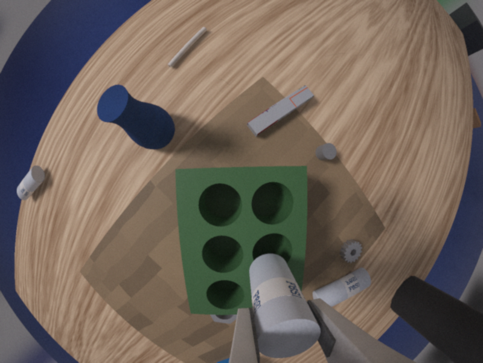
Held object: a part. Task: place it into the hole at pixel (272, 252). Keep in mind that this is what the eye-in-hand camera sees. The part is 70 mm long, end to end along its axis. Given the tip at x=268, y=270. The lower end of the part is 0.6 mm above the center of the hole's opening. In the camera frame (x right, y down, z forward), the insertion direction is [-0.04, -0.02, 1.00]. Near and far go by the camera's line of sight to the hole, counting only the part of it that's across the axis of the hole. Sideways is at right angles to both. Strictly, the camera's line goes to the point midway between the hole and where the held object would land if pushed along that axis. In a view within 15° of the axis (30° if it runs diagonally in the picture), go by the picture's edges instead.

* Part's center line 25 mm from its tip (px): x=273, y=288
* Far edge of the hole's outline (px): x=279, y=268
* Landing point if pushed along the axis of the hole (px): x=268, y=269
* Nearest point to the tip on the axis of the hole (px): x=272, y=252
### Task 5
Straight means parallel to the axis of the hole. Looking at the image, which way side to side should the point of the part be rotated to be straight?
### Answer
Left
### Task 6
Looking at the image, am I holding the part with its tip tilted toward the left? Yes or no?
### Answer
No
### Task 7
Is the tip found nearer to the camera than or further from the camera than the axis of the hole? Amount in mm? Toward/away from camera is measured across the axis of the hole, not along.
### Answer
Further, 12 mm
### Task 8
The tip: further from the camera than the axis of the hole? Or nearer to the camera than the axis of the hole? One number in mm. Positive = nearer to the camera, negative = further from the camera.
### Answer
-12
